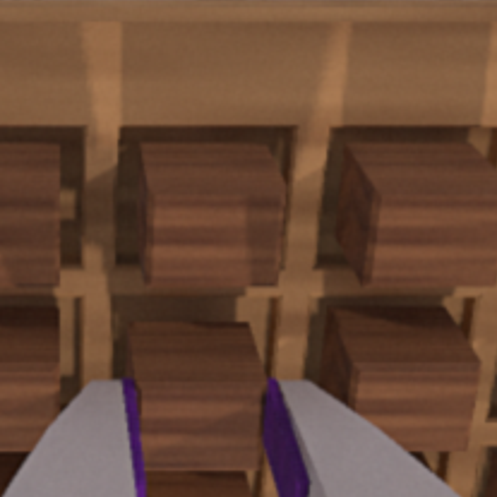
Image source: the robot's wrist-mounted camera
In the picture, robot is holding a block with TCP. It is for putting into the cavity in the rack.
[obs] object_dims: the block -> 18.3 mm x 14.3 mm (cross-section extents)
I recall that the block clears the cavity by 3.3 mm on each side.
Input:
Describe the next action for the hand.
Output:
It's lined up and straight, so guide it straight in.
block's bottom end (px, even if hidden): (185, 361)
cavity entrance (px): (193, 359)
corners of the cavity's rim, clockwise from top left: (114, 297), (279, 297), (268, 419), (111, 419)
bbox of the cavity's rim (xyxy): [111, 297, 279, 419]
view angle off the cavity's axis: 27 degrees
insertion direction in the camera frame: [0.00, -0.48, 0.88]
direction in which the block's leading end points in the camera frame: [0.00, -0.48, 0.88]
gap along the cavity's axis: 0 mm
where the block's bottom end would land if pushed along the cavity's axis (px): (185, 361)
